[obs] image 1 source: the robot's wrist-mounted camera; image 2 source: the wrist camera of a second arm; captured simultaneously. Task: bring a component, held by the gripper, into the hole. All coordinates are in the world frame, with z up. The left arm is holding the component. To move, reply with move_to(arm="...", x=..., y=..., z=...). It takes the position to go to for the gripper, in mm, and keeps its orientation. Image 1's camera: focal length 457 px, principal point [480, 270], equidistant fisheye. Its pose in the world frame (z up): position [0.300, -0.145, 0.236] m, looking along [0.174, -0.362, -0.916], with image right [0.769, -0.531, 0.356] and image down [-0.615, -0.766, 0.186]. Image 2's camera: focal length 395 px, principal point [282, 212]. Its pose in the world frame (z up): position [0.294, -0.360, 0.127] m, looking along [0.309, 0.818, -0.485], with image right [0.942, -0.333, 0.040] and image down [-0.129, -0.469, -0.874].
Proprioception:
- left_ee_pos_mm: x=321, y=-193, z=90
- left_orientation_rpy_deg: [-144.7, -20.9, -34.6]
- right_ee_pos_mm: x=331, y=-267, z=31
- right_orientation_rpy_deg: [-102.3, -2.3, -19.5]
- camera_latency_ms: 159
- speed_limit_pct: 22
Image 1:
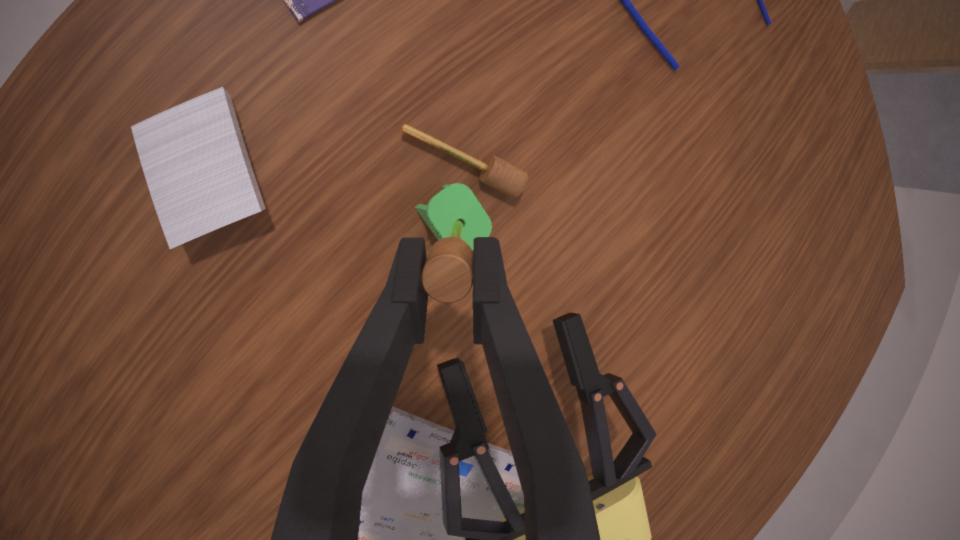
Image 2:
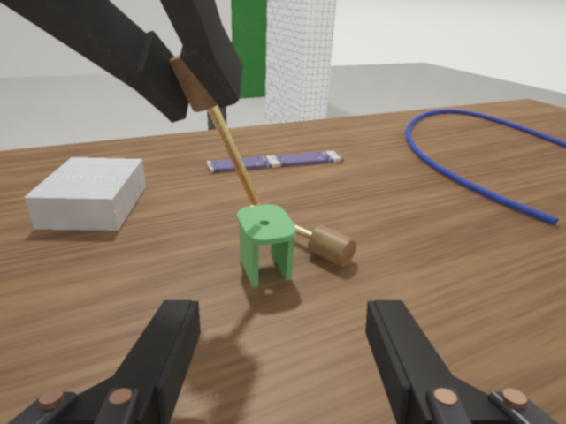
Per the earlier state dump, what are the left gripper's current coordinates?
x=321, y=-193, z=90

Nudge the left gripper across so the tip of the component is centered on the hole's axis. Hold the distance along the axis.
move_to(arm="left", x=324, y=-196, z=90)

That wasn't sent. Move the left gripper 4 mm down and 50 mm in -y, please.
move_to(arm="left", x=321, y=-243, z=86)
